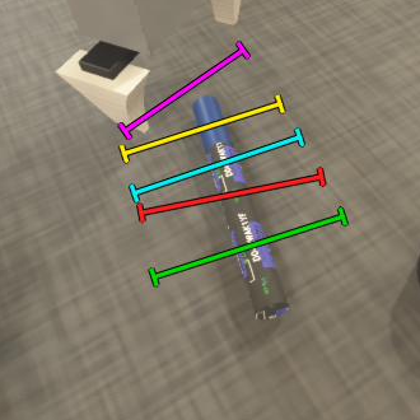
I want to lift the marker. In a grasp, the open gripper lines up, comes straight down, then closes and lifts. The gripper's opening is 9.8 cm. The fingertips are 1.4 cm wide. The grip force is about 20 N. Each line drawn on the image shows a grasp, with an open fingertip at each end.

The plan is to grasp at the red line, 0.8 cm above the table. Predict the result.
It's held firmly, and lifts cleanly.
